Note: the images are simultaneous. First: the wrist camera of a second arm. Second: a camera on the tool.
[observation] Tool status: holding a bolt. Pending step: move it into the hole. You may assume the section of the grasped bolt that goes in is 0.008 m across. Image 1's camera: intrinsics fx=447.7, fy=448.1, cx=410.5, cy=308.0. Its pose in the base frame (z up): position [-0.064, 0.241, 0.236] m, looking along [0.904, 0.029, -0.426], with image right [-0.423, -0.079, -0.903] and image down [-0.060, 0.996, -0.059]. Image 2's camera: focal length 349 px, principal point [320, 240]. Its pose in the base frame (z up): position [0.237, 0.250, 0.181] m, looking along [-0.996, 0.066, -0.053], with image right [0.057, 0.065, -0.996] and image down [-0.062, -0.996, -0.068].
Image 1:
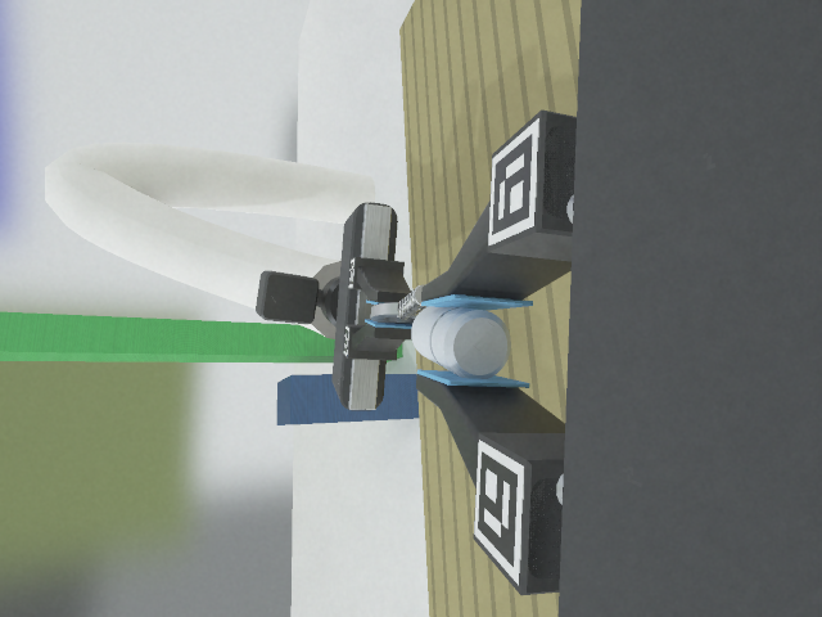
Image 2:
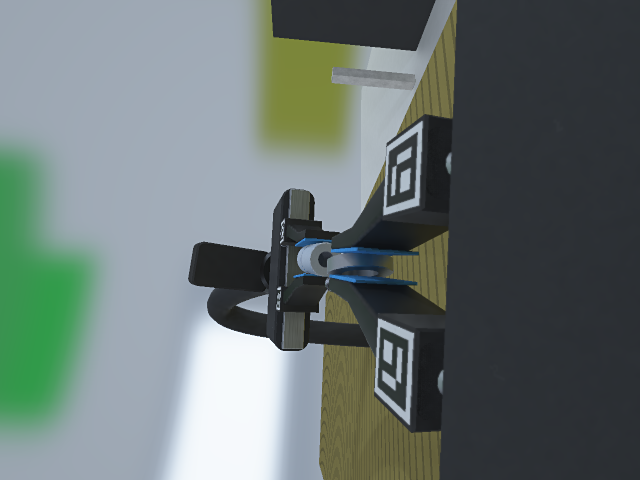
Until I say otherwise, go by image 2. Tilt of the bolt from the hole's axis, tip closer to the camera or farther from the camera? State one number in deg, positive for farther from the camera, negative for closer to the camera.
3
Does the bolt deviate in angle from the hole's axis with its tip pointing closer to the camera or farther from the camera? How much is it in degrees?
Farther, 3 degrees
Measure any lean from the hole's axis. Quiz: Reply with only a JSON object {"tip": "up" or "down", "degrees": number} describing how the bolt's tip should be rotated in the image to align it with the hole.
{"tip": "up", "degrees": 14}
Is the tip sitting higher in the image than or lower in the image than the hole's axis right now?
Lower
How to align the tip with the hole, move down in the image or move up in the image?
Up
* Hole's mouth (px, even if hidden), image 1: [437, 332]
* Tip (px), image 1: [424, 295]
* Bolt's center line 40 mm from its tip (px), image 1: [396, 315]
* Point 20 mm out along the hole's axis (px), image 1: [421, 326]
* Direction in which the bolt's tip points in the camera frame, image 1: [0.27, -0.19, -0.94]
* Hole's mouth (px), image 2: [326, 259]
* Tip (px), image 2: [333, 284]
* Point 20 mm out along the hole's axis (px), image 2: [337, 259]
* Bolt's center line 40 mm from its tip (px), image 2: [363, 264]
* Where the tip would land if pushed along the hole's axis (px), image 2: [323, 281]
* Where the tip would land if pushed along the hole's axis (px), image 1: [439, 296]
